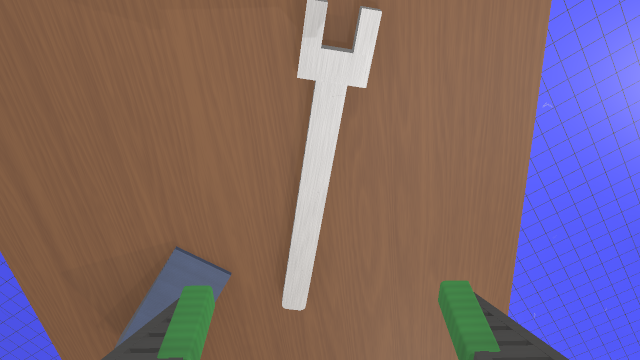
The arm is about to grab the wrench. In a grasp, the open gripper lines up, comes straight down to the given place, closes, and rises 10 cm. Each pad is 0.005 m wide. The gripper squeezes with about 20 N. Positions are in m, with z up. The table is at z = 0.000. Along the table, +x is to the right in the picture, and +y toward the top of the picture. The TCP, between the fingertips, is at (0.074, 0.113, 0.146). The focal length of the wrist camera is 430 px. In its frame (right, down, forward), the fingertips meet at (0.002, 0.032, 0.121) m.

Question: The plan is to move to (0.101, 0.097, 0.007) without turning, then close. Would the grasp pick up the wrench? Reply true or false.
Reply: false
